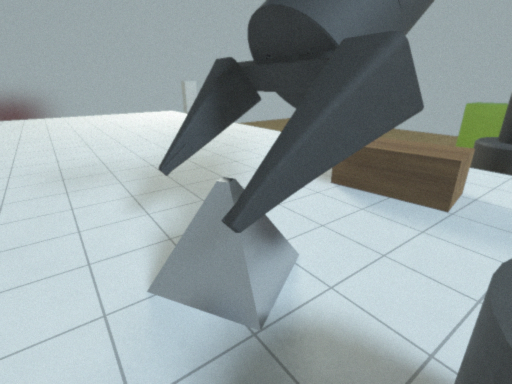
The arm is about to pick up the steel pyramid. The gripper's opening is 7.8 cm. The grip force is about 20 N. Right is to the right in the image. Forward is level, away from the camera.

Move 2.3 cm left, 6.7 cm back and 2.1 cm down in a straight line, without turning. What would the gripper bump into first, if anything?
Nothing
